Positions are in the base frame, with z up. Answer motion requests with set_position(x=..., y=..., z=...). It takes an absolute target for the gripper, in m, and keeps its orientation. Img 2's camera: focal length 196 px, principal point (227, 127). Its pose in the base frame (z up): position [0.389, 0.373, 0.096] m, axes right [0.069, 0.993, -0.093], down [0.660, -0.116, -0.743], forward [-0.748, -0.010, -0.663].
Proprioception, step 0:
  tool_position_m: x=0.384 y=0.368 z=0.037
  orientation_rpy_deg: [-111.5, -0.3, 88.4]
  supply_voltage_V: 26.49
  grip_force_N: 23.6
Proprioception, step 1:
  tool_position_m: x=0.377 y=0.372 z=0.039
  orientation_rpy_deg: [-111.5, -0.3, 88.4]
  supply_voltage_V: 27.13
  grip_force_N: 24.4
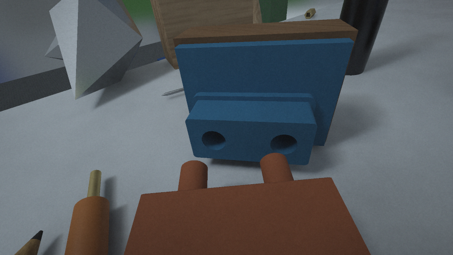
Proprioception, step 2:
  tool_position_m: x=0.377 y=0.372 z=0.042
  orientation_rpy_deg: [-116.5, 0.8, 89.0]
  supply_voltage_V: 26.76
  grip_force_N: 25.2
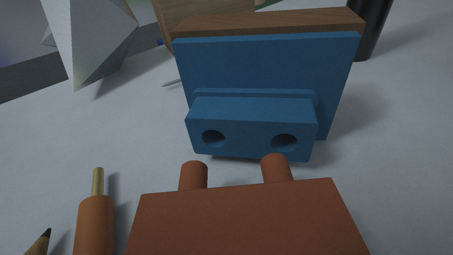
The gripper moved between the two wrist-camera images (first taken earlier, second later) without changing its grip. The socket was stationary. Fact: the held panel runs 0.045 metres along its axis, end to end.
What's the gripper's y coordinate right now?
0.372 m

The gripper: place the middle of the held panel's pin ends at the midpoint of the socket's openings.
set_position(x=0.367, y=0.378, z=0.042)

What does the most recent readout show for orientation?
[-116.5, 0.8, 89.0]
